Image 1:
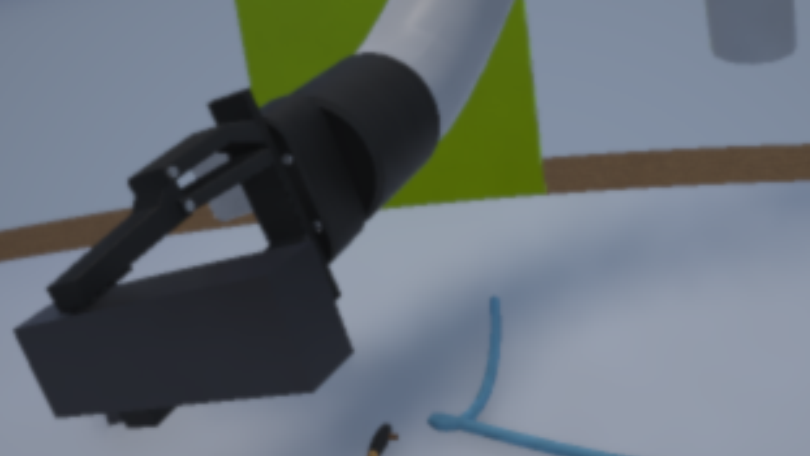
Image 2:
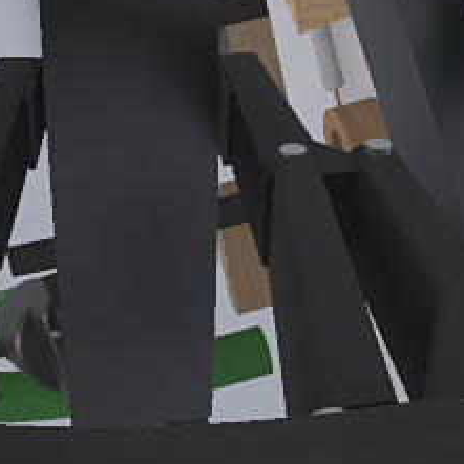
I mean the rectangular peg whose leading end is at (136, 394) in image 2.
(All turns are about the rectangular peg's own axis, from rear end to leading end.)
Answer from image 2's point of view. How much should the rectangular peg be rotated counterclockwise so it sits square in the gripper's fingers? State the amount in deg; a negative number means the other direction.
-6.1
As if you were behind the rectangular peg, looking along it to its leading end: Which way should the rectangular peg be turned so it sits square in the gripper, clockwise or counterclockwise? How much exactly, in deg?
clockwise, 6.1°
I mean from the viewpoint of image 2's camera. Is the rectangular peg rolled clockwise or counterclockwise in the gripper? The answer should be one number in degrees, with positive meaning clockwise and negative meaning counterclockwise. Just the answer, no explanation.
-6.1
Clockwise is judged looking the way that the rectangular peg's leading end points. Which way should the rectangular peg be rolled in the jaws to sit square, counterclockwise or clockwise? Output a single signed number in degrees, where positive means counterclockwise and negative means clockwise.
-6.1
